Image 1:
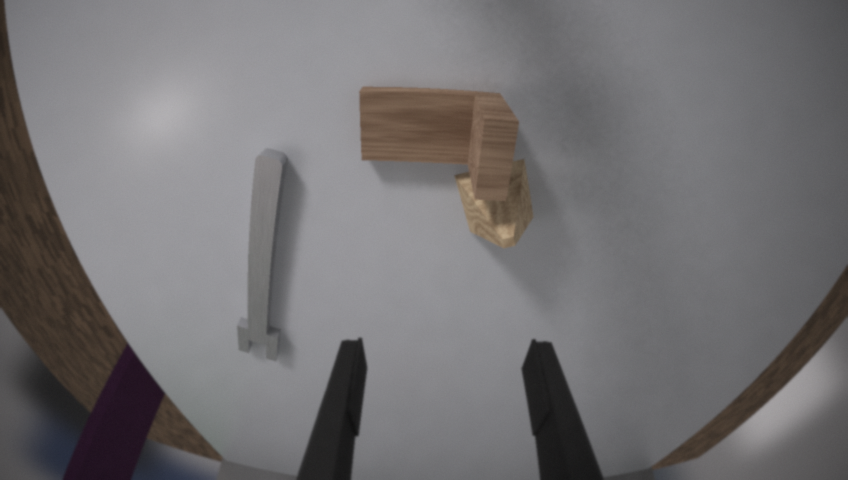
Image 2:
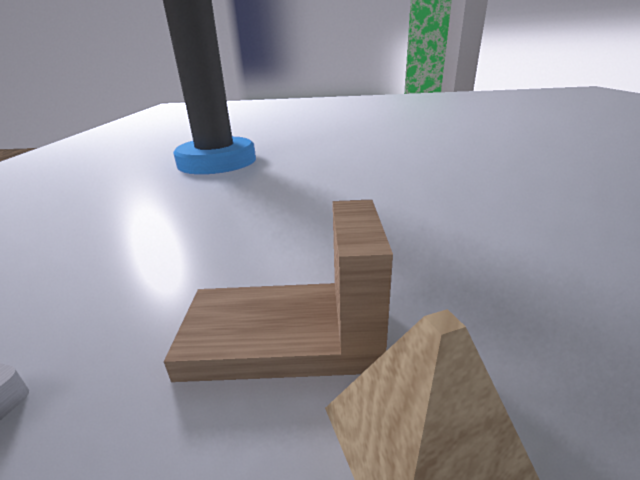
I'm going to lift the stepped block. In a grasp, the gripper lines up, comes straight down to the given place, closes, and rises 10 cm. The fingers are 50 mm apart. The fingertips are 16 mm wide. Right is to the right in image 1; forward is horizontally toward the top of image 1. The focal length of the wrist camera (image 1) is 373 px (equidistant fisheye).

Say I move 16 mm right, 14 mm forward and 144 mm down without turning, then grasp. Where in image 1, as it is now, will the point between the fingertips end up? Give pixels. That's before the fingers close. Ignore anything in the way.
[465, 134]

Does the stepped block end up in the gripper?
Yes

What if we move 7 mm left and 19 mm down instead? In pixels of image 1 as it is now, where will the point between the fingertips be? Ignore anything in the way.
[423, 310]

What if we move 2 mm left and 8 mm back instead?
[440, 368]

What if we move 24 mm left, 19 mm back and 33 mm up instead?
[365, 473]

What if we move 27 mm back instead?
[443, 397]
